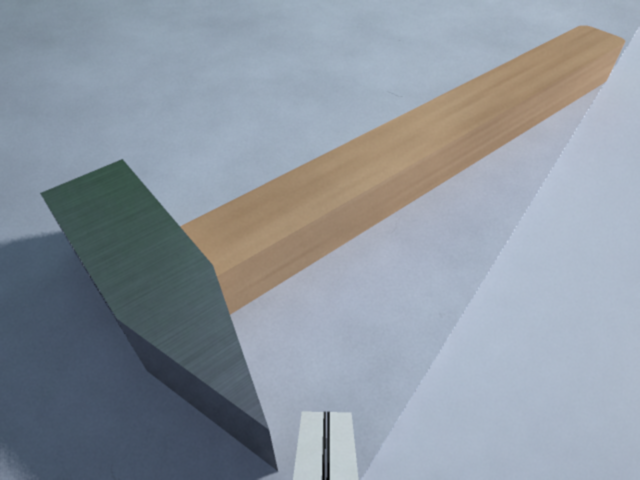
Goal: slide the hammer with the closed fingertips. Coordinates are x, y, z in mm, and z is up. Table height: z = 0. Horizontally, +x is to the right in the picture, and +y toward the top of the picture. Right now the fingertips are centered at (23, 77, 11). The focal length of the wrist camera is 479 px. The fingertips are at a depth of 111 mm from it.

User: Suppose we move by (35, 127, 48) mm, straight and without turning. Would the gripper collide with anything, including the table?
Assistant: No

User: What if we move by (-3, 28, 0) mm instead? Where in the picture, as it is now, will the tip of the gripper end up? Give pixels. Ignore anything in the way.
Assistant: (312, 336)
